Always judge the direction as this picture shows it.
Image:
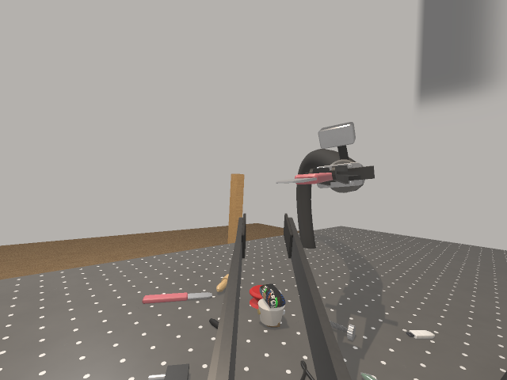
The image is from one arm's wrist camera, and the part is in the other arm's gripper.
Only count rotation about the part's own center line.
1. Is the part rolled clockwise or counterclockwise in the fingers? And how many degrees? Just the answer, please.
Clockwise, 3°
